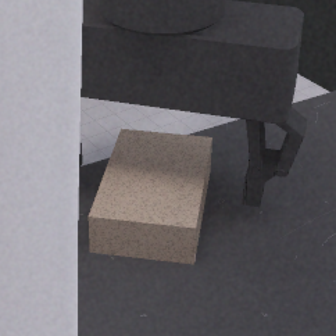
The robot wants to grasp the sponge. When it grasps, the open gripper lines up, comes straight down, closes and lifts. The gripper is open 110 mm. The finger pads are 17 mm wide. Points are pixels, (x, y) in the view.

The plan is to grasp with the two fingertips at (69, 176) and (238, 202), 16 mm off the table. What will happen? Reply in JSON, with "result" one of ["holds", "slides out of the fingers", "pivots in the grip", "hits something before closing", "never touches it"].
{"result": "holds"}
